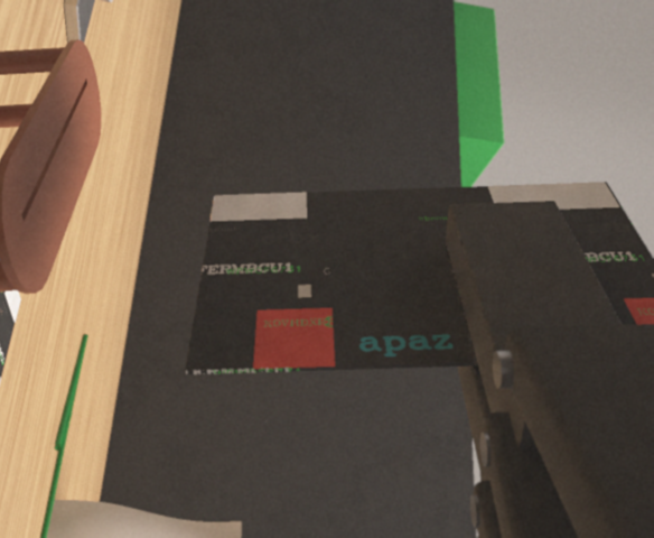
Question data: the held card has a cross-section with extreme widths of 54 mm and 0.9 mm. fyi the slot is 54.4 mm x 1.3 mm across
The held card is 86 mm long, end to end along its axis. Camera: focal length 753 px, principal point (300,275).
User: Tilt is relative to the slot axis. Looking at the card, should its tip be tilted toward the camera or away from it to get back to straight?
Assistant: toward
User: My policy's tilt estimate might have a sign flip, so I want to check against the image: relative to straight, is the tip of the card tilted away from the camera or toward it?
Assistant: The tip is tilted away from the camera.
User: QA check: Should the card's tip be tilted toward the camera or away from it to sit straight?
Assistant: The tip should be tilted 1.7° toward the camera.
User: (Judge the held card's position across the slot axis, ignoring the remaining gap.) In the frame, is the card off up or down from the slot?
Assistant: down
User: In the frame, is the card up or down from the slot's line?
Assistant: It's down from the line in the frame.
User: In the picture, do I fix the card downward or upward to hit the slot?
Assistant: Fix it upward in the picture.
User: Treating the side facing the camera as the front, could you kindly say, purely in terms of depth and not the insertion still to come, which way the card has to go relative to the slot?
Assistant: Toward the front
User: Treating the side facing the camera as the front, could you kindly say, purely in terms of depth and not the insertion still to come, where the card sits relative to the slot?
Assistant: Behind it
